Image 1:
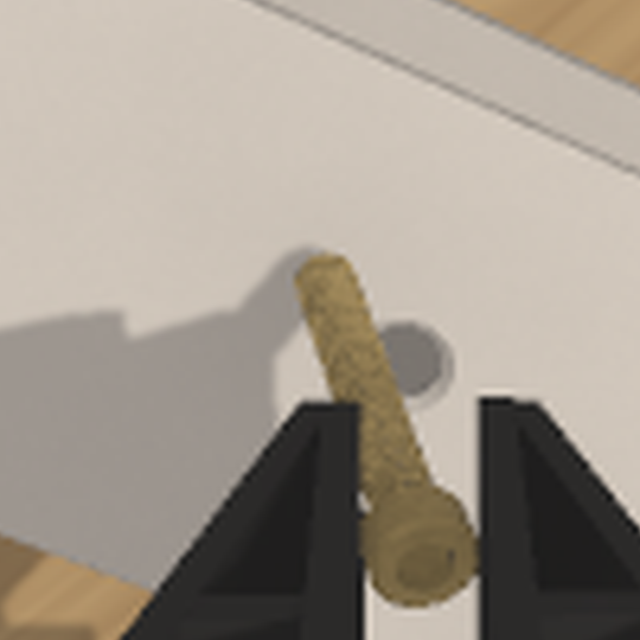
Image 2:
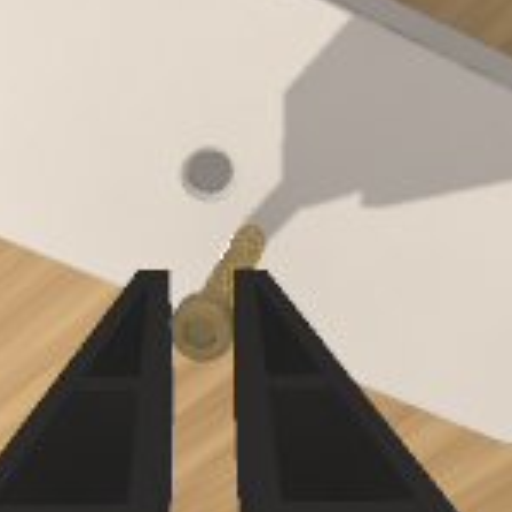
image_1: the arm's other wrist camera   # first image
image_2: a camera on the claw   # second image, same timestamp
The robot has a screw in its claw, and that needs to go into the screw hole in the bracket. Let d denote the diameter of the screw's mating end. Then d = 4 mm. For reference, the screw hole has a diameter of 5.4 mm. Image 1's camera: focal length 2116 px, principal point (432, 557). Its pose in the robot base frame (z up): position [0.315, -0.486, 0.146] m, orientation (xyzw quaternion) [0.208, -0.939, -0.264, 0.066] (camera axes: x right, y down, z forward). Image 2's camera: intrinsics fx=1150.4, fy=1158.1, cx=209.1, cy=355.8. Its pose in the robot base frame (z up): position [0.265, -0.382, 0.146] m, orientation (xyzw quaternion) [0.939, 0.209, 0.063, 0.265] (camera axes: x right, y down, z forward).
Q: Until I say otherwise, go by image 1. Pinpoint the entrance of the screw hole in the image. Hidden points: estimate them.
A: (401, 368)

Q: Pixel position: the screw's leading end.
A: (324, 278)

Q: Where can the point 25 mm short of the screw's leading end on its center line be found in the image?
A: (408, 516)

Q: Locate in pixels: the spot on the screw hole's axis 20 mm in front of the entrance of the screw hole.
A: (401, 522)

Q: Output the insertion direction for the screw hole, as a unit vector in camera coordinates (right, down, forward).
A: [-0.01, -0.52, 0.85]

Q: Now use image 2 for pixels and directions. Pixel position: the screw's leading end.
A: (250, 239)

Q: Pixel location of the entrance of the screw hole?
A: (210, 174)

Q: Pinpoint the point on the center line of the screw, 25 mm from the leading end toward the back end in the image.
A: (208, 316)

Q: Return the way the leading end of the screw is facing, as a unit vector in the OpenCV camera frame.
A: [0.20, -0.39, 0.90]

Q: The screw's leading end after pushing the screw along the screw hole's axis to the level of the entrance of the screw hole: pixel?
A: (250, 231)

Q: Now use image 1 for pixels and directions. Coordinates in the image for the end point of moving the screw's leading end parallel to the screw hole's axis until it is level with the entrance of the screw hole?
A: (325, 265)

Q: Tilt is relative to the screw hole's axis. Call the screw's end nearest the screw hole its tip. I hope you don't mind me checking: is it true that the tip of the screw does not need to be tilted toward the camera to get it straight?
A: Yes

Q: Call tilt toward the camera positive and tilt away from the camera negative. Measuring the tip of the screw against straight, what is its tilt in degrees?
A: +7°

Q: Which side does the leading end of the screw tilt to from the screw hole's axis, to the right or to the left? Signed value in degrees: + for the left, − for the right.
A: 12

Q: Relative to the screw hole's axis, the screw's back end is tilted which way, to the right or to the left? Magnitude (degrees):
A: Right, 12 degrees

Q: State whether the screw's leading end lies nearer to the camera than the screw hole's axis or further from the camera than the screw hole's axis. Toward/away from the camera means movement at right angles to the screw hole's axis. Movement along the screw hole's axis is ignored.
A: Nearer

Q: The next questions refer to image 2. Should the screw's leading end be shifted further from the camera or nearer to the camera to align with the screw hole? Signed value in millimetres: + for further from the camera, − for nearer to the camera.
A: -7.7

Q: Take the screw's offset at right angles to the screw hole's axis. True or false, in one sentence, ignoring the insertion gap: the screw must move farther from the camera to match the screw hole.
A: False, it must not move farther from the camera.
